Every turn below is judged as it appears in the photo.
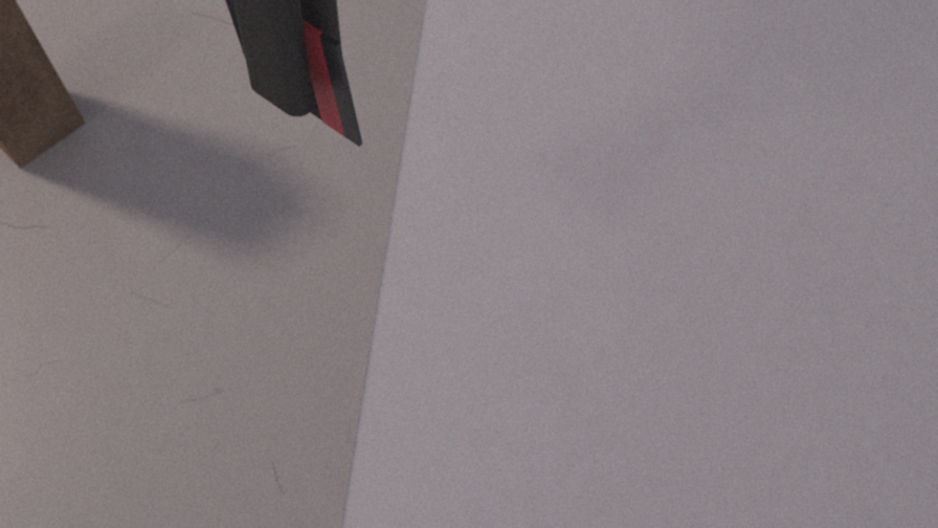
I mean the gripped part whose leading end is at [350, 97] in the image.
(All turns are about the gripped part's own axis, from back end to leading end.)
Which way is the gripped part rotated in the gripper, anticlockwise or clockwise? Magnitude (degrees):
Anticlockwise, 6 degrees

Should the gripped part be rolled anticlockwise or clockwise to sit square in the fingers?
Clockwise
